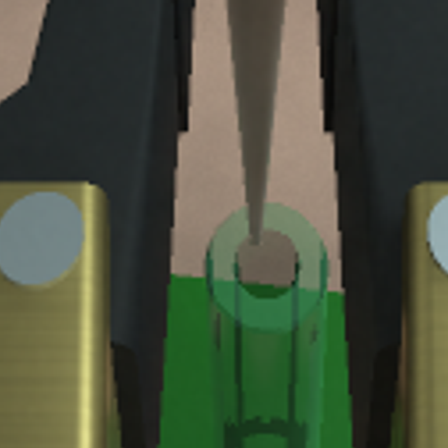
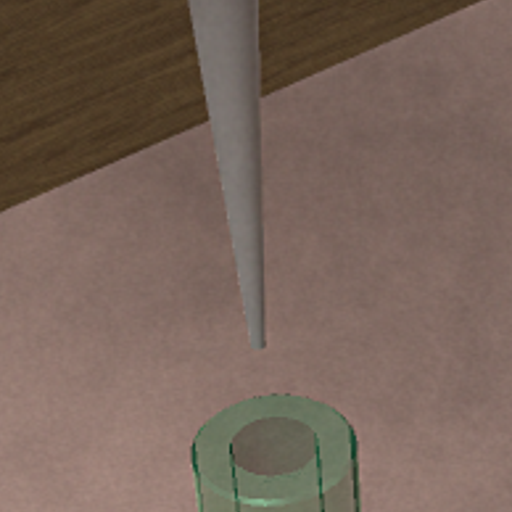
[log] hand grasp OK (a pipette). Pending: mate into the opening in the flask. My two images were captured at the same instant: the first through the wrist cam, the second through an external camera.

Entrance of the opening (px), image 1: x=266, y=263
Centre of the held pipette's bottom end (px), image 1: x=255, y=239
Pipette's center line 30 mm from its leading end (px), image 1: x=255, y=66
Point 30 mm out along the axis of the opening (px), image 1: x=267, y=103
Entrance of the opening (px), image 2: x=274, y=445
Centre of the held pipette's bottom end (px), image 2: x=258, y=345
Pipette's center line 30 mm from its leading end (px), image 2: x=229, y=60
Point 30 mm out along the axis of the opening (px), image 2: x=247, y=177
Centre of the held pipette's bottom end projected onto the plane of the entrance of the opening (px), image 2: x=266, y=425
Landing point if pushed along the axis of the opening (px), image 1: x=255, y=286
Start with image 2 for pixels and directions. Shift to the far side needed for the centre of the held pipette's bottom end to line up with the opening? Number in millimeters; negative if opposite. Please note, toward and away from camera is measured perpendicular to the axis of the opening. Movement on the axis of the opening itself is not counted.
-2.8
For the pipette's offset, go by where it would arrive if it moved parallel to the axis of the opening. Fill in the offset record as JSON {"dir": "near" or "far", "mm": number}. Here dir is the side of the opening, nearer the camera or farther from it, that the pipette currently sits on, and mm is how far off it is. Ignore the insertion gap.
{"dir": "far", "mm": 2.8}
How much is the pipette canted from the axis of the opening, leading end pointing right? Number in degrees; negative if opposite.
0
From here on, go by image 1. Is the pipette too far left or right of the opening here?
left
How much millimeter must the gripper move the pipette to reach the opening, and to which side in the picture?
1.3 mm to the right
